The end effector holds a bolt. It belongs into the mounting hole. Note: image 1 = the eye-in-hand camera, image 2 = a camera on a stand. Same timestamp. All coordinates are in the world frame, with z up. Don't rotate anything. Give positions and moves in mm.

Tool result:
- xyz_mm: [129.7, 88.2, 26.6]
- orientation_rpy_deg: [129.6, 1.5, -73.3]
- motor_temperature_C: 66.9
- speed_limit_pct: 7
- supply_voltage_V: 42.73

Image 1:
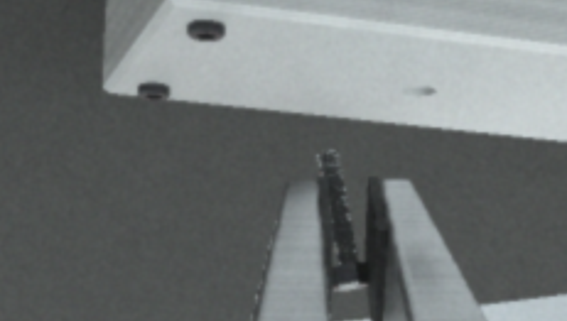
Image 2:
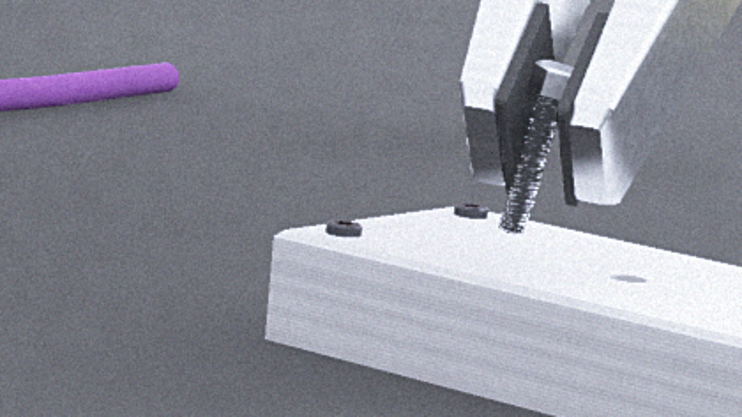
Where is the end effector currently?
[129.7, 88.2, 26.6]

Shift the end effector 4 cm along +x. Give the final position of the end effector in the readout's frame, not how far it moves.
[169.7, 88.2, 26.6]

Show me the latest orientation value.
[129.6, 1.5, -73.3]
